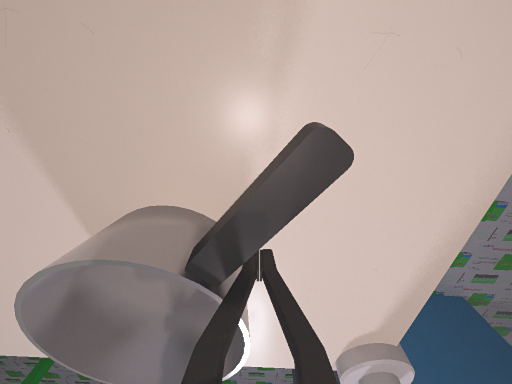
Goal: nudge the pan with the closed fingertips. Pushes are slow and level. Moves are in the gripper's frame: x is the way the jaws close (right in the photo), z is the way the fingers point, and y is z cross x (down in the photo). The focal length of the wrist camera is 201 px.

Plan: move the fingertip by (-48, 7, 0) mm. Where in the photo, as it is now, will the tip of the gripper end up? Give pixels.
(191, 261)

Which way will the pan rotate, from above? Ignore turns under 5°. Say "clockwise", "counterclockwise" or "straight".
counterclockwise
